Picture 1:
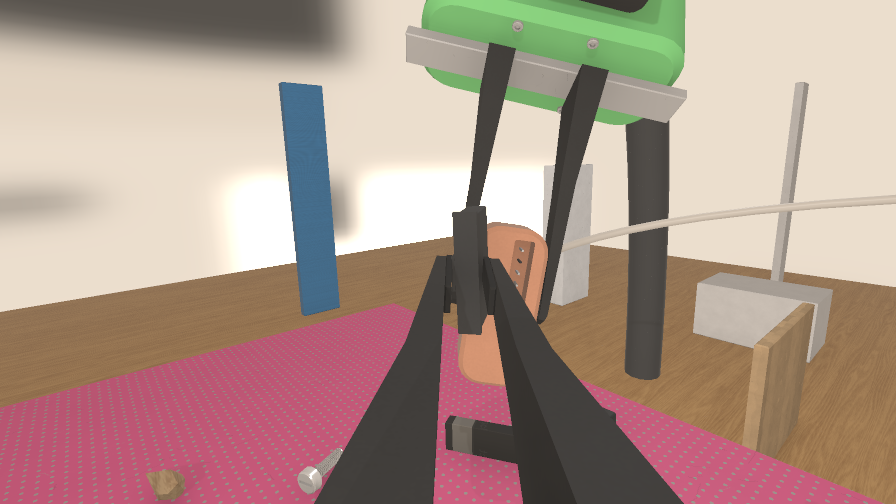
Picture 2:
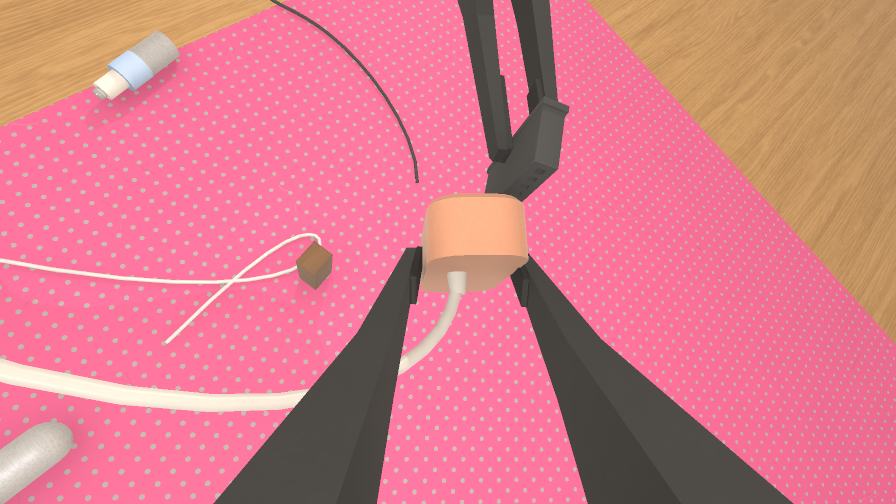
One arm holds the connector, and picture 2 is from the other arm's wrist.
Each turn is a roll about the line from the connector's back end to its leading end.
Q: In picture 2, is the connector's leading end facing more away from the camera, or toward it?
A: toward
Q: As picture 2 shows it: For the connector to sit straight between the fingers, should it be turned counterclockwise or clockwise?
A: counterclockwise
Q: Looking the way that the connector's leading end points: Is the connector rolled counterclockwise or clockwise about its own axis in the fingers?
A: counterclockwise
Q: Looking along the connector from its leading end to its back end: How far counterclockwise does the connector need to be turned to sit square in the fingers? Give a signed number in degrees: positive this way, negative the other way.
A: 6
